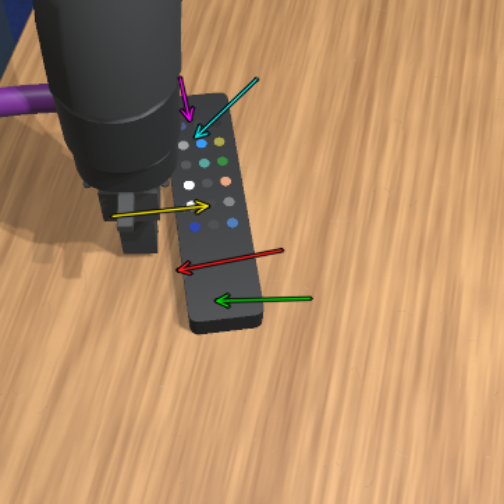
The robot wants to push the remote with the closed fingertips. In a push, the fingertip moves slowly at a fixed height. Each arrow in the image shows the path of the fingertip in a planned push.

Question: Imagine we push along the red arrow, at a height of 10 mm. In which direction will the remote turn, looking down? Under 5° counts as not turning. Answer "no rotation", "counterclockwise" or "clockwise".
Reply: clockwise
